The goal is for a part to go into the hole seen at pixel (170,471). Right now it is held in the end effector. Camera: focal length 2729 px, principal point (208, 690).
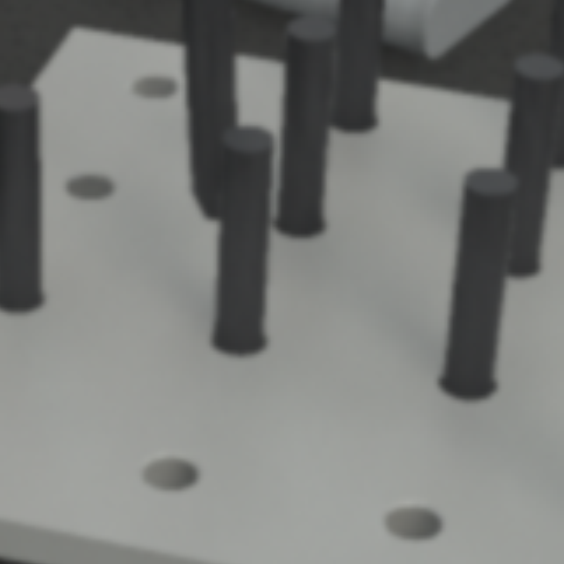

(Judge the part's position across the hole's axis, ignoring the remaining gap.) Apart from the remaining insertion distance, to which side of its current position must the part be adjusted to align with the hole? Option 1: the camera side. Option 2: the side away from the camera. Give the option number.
1
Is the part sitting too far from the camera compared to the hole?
Yes
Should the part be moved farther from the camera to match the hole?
No
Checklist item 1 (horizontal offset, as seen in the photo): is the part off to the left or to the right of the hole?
Right
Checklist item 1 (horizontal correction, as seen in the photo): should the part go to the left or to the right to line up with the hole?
Left
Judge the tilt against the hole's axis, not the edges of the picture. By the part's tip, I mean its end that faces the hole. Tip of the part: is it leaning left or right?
Right.
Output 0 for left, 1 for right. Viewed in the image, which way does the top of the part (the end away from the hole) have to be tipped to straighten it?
1
